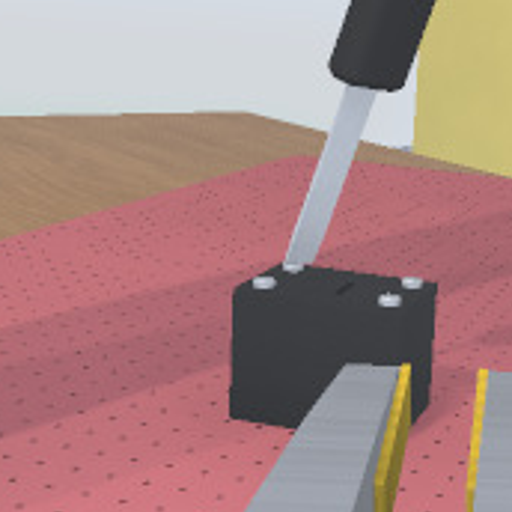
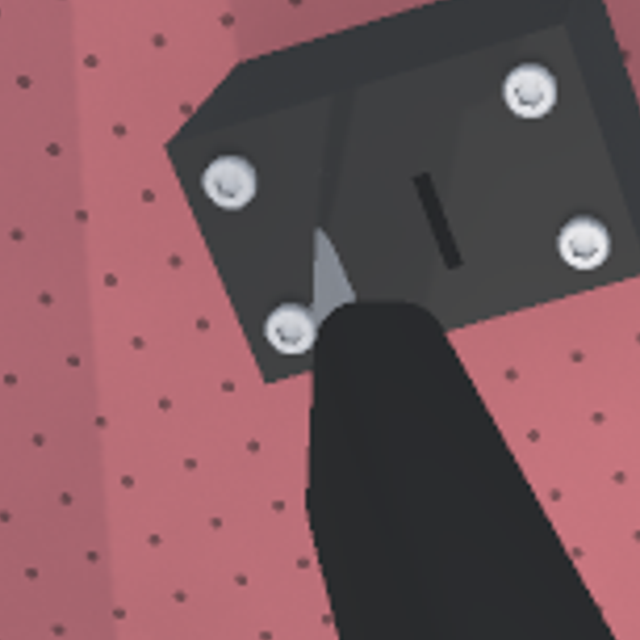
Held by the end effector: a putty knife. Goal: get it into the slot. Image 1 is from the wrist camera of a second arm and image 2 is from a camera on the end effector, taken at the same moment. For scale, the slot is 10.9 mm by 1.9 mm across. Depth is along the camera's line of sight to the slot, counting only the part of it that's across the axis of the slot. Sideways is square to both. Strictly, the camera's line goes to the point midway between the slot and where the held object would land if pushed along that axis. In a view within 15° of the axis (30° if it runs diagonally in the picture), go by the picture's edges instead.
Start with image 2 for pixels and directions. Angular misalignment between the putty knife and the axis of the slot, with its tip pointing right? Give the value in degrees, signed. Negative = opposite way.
-12
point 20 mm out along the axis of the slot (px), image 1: (349,212)
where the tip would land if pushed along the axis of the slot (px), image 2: (325,257)
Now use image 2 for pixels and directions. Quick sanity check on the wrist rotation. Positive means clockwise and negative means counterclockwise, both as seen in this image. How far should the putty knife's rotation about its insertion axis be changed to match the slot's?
-24°
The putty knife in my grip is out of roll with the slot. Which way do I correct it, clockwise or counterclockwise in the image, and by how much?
Counterclockwise, by 24°.
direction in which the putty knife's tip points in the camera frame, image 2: [-0.28, -0.28, 0.92]
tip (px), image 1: (298,263)
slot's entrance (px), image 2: (437,221)
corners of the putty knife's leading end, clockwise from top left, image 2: (316,229), (321,229), (317,317), (311,317)
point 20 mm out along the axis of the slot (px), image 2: (409,287)
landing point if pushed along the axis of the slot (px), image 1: (297,282)
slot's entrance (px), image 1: (345,288)
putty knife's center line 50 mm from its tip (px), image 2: (372,418)
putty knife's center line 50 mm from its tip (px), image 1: (363,83)
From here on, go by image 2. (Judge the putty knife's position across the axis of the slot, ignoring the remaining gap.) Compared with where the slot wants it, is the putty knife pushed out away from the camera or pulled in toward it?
Pushed out
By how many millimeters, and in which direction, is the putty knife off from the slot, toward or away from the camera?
9.4 mm away from the camera
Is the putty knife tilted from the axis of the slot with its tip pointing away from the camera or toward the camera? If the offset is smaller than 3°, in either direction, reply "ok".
away
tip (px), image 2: (316,273)
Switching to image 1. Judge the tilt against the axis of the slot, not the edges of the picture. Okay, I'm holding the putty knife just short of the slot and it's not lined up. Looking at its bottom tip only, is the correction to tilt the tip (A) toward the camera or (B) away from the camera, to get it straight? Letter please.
A
